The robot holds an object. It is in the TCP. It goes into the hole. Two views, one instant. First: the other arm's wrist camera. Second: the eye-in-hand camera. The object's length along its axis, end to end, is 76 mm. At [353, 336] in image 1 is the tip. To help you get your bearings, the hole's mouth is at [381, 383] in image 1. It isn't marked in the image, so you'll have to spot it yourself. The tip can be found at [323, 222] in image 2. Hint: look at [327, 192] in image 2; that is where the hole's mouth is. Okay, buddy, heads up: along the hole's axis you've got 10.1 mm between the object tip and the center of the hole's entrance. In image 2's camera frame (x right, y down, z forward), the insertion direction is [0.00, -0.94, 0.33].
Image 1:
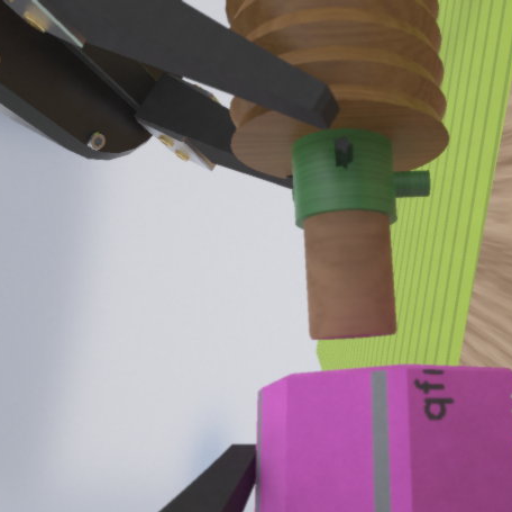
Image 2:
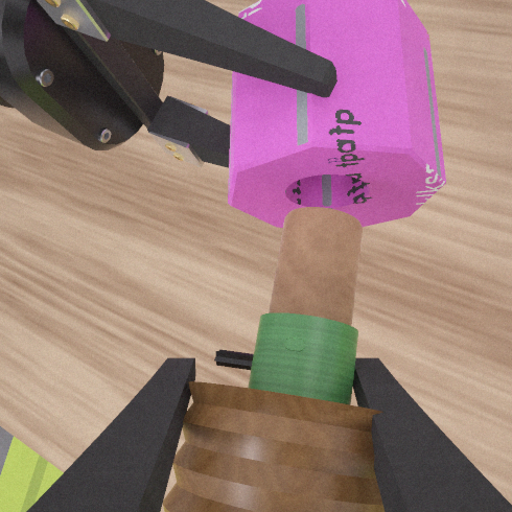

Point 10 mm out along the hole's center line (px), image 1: [379, 336]
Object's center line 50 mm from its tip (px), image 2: [292, 443]
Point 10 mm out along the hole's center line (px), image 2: [328, 229]
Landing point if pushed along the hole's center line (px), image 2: [322, 183]
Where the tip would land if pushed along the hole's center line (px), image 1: [354, 384]

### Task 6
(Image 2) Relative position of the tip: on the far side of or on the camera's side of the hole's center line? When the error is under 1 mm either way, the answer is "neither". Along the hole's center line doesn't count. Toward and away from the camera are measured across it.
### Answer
Camera's side

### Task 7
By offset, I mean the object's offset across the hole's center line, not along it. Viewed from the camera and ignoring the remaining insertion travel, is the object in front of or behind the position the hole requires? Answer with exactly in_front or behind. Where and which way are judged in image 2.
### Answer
in_front

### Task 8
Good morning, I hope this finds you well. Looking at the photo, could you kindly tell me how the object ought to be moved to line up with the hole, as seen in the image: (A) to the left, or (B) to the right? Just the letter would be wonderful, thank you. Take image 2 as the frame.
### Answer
B

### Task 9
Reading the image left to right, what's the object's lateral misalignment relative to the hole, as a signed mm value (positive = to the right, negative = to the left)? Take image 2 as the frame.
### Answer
-1 mm

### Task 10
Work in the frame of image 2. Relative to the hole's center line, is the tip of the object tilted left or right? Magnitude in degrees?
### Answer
Right, 9°

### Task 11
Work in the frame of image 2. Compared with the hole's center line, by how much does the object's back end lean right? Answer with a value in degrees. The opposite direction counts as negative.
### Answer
-9

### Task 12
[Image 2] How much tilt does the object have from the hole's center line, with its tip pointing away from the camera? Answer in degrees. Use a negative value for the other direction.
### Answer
1
